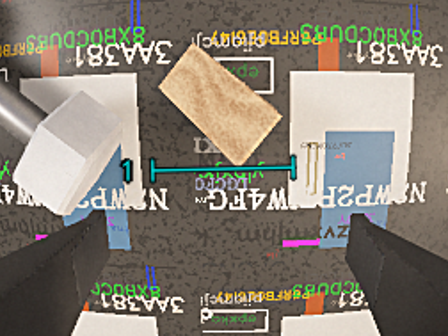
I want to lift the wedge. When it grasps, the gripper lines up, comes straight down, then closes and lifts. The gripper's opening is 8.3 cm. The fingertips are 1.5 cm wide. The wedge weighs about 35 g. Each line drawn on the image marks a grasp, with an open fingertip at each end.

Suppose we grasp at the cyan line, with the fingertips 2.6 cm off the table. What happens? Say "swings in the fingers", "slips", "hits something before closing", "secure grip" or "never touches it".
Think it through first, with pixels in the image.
Open fingertips: (152, 170) and (293, 167)
Way in: clear.
The fingers overlap it by 2.1 cm from their tips.
They meet a corner or a slope.
That's too steep for friction to hold.
Answer: slips
